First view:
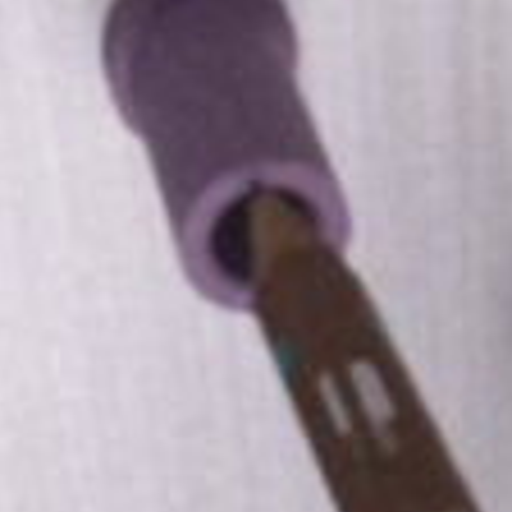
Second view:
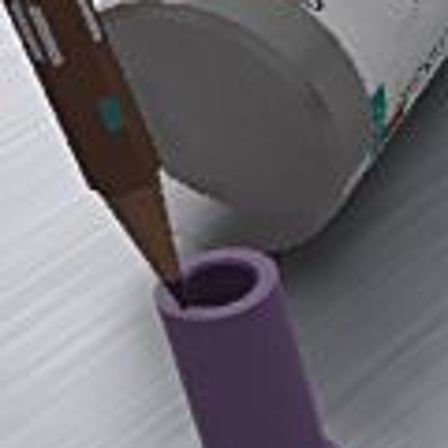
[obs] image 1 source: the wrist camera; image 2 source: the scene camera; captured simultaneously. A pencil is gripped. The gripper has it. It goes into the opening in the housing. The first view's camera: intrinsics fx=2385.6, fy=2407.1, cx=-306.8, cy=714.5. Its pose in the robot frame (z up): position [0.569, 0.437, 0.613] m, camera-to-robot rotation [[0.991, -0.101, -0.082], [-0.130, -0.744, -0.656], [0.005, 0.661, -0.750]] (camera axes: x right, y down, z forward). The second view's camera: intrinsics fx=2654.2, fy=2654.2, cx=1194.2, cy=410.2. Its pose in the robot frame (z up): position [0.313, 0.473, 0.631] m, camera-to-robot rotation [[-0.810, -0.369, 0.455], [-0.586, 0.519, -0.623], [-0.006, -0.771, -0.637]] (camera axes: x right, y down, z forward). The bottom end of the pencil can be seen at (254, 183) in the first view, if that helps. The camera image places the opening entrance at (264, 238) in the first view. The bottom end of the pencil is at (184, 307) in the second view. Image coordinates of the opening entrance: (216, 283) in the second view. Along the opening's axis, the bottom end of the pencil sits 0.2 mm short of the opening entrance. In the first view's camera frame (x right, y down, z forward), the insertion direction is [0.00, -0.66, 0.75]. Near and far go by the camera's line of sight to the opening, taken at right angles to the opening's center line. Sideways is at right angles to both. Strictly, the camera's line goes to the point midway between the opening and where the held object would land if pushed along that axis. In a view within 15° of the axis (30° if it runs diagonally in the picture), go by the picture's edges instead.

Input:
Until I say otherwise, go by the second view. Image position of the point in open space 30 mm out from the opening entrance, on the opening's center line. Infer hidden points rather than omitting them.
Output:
(163, 109)
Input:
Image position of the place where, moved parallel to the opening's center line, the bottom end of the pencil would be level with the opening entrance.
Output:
(184, 308)
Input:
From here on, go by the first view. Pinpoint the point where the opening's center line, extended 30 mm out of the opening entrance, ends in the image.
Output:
(324, 407)
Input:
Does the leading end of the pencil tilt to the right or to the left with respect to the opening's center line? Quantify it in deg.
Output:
left, 2.2°
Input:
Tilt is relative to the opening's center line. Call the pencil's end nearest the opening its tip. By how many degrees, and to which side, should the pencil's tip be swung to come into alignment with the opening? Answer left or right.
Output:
2.2 degrees, right
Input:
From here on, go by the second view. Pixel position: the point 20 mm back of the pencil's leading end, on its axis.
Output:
(136, 199)
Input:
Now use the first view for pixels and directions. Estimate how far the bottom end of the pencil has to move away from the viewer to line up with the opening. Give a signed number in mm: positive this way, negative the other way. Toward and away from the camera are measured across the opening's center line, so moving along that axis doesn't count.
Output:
6.6
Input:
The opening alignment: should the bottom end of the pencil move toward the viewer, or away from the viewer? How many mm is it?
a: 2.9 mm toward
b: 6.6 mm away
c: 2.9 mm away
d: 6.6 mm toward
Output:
b
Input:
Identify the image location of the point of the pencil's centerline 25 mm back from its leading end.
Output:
(306, 295)
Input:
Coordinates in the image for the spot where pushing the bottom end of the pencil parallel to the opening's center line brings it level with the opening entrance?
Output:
(253, 182)
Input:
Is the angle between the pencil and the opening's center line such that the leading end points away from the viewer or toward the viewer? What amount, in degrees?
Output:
away, 5.2°
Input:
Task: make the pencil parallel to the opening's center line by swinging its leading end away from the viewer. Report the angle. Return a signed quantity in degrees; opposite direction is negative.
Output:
-5.2
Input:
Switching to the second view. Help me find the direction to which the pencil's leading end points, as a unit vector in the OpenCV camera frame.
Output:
[0.07, 0.72, 0.69]
